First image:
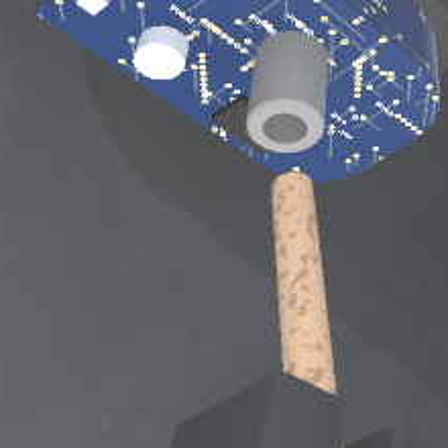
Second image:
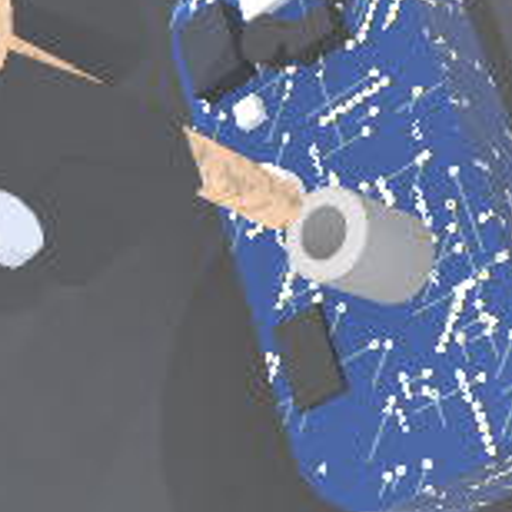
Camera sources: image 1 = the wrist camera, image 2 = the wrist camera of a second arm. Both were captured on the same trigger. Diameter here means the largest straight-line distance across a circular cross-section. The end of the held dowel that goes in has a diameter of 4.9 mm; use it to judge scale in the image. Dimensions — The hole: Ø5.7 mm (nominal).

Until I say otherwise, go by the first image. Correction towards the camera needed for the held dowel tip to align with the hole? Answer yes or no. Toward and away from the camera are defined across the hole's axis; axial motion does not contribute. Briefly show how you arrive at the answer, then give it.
The first image: leading end at [292, 186], hole at [285, 128]
The second image: leading end at [279, 204], hole at [323, 232]
Let g be the gap along the axis, d the offset away from the first image's camera, and s the offset to the right in the first image
s ≈ 1.5 mm
In the first image it looks 6.6 mm out along the axis: 0.74 g + 0.67 d - 0.01 s = 6.6
In the second image it looks -1.1 mm across the axis (down is positive): 1.0 d + 0.06 s = -1.1
Solving: g = 10.0 mm, d = -1.2 mm
=> No
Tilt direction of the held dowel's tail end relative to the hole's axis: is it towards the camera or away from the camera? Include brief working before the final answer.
If it were straight, the held dowel would be seen about 51° from end-on
It's seen about 48° from end-on
Its tail end leans 51 - 48 = 3° towards the camera, so its leading end points away from the camera
=> Towards
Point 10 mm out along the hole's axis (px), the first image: [278, 191]
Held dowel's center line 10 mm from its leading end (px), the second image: [227, 178]
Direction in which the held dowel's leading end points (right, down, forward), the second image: [0.47, 0.17, 0.86]
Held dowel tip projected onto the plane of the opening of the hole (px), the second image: [338, 226]
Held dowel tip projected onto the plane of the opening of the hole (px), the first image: [297, 123]
